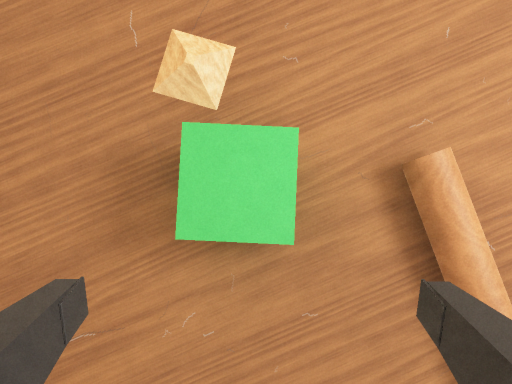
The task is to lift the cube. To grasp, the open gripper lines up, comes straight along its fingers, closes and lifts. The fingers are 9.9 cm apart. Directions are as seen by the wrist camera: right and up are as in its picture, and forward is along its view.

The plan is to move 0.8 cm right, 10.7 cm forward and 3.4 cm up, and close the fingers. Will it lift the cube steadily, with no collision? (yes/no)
yes

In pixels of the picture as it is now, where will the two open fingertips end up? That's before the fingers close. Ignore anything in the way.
(181, 186) and (356, 188)

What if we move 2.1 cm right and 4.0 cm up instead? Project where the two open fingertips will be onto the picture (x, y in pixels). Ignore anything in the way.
(155, 161) and (487, 164)

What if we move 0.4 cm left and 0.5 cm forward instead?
(80, 291) and (399, 293)

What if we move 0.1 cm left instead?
(82, 295) and (414, 297)

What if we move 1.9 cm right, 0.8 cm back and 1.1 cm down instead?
(143, 342) and (498, 344)
